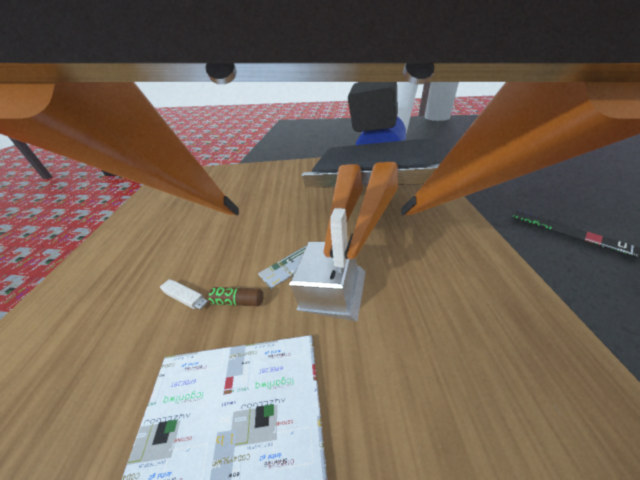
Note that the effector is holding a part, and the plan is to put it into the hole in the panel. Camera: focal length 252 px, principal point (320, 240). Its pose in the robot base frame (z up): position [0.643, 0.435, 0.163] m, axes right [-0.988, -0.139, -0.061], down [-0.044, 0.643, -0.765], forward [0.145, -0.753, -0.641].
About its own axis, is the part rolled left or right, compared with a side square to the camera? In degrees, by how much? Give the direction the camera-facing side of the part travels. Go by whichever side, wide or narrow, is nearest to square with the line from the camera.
Left, 17°
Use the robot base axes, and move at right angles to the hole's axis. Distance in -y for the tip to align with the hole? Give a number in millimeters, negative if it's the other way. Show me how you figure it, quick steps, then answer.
Move right ≈ -6.8 mm, along [-0.96, -0.25, 0.13]
Move away from the camera ≈ -2.2 mm, along [0.24, -0.97, -0.05]
y: -6.8 × -0.25 + -2.2 × -0.97 = 3.8 mm
So: -3.8
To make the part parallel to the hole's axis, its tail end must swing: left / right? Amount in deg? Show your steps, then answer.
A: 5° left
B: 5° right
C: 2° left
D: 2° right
Tip at (341, 268)
30 mm back along its center line: (339, 235)
If it were straight, that would be at (334, 234)
The difference has a component of 4.6 px right
At about 1.62 px/mm, that's 4.6 / 1.62 = 2.8 mm
Its tail end leans asin(2.8 / 30) = 5° that way, so its tip points left
So: A
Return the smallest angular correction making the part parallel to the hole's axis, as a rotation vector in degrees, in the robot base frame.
[2, 6, 0]
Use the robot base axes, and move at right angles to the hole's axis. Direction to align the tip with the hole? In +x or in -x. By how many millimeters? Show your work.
Move right ≈ -6.8 mm, along [-0.96, -0.25, 0.13]
Move away from the camera ≈ -2.2 mm, along [0.24, -0.97, -0.05]
x: -6.8 × -0.96 + -2.2 × 0.24 = 6.0 mm
So: +x, 6.0 mm
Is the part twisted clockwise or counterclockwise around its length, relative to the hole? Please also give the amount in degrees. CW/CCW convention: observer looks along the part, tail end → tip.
Clockwise, 3°
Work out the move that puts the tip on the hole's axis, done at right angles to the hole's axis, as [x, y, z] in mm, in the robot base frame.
[6.0, 3.9, -0.8]
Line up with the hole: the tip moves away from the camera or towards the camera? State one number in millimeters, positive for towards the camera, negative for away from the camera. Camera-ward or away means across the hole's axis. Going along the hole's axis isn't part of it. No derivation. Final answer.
+2.2
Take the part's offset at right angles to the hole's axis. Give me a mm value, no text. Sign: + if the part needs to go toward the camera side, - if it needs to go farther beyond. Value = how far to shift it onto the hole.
2.2
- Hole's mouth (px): (332, 274)
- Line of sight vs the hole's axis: 45°
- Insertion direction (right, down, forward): [0.20, 0.77, 0.60]
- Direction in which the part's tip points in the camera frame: [0.10, 0.76, 0.65]
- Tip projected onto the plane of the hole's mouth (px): (342, 270)
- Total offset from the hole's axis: 7.2 mm
